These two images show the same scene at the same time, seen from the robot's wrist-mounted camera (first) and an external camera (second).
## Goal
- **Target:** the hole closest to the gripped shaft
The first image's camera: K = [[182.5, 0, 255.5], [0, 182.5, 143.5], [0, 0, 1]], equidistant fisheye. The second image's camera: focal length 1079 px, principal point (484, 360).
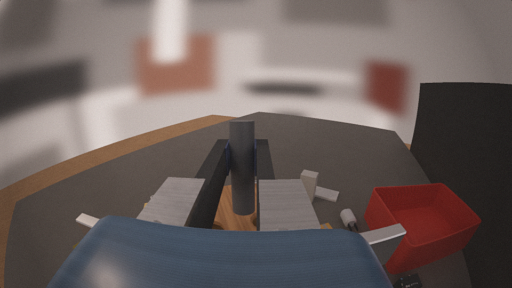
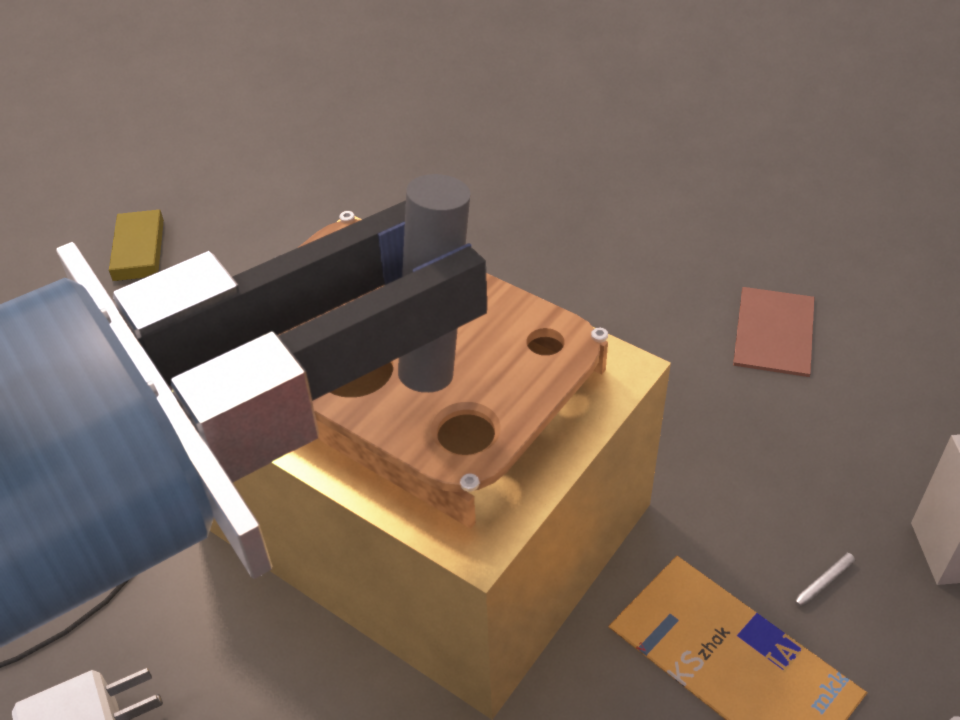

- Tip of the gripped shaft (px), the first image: (243, 209)
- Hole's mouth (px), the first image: (263, 219)
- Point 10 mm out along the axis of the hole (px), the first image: (263, 211)
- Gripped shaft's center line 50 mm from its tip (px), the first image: (242, 153)
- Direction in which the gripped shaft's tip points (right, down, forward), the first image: [0.00, 0.98, 0.20]
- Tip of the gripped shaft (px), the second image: (425, 373)
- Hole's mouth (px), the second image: (465, 428)
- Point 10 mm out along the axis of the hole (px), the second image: (464, 409)
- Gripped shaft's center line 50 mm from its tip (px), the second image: (433, 258)
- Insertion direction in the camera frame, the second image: [0.03, 0.68, 0.73]
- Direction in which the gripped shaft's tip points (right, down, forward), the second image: [-0.09, 0.74, 0.67]
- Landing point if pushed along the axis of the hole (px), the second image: (428, 403)
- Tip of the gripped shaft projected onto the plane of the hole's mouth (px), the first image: (244, 222)
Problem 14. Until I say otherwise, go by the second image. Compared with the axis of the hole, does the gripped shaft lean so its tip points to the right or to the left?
Left
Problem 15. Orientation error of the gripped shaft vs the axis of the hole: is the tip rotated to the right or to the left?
Left
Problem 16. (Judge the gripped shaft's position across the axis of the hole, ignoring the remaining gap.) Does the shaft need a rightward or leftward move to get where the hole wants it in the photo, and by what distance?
Rightward, 13 mm
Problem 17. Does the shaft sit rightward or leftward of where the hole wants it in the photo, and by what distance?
Leftward, 13 mm
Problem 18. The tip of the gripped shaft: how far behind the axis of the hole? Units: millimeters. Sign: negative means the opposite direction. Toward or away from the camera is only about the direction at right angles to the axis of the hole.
13
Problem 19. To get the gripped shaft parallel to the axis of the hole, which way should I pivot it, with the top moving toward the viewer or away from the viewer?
Toward
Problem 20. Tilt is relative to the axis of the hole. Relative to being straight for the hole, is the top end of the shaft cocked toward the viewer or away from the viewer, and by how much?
Away from the viewer, 4°
